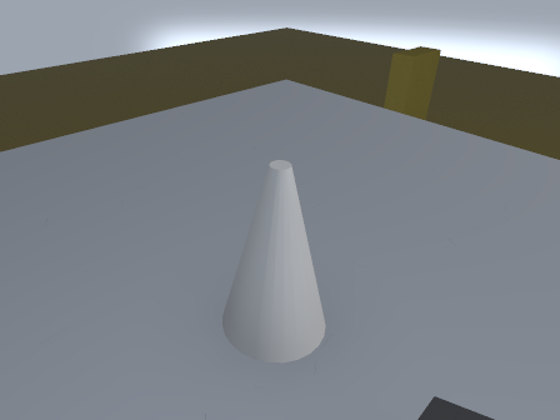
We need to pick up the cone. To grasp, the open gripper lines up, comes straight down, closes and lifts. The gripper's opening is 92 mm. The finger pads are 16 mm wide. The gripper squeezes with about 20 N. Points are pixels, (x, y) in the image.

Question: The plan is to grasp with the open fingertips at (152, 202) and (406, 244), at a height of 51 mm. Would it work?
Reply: Yes
